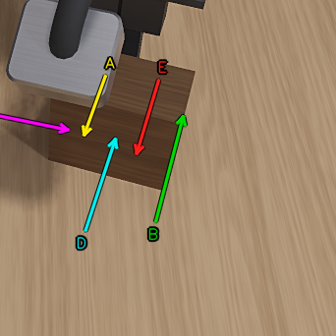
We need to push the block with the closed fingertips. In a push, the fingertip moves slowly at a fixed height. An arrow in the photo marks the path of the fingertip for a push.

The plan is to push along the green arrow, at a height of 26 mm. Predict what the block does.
It slides, and turns counterclockwise by about 50° (seen from above).
